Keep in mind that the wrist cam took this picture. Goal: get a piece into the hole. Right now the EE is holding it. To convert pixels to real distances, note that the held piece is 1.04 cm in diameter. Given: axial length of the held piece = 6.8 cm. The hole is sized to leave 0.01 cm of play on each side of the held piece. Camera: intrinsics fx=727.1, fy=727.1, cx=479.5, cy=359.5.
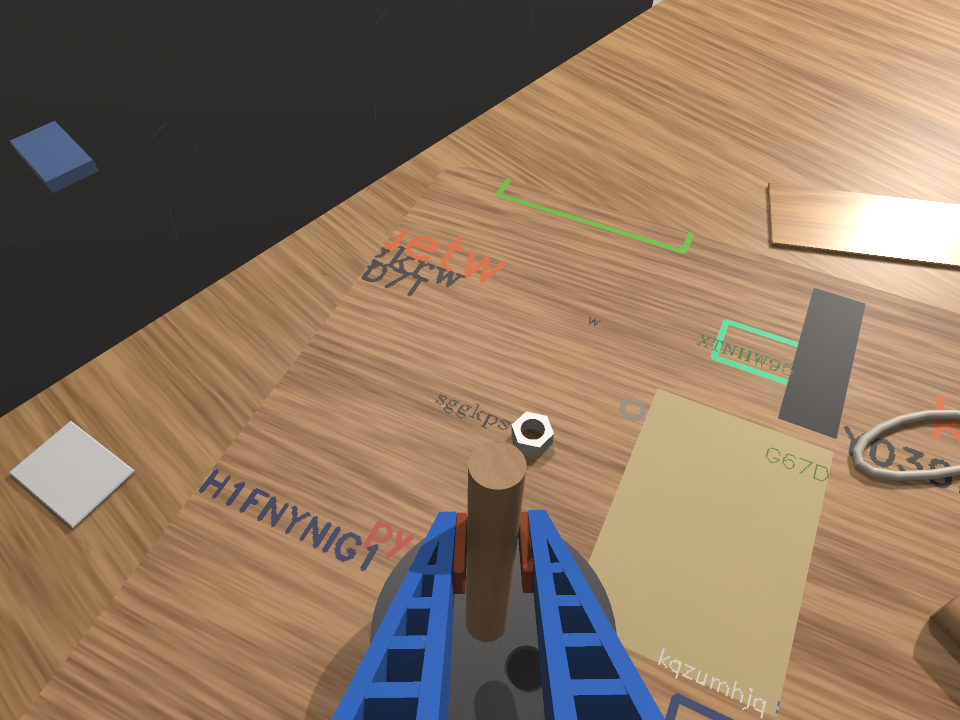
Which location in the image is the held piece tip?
[486, 621]
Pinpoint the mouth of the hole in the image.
[527, 668]
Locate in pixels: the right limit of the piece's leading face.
[507, 621]
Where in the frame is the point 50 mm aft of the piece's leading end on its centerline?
[493, 516]
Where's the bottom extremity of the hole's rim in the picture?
[527, 690]
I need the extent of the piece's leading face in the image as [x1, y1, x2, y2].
[465, 601, 507, 642]
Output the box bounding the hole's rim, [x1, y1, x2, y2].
[507, 648, 547, 690]
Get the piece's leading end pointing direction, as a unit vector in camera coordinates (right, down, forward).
[-0.02, 0.68, 0.74]
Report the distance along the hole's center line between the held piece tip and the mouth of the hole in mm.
Hard to tell when looking along the axis: roughly 5 to 27 mm. A side view would help.
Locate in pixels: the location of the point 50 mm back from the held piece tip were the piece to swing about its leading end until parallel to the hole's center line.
[484, 543]
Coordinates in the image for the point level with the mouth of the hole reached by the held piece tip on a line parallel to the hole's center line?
[486, 644]
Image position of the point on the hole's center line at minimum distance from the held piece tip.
[530, 647]
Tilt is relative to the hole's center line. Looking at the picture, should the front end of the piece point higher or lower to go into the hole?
higher
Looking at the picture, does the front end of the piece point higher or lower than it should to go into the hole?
lower
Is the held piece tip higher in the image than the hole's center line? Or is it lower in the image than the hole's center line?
higher
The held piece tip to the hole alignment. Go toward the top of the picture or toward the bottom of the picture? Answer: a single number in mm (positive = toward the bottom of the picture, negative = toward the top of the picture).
+6.3
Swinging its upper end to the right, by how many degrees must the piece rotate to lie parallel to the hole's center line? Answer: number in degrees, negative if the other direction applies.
-2
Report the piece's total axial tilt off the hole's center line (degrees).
7°
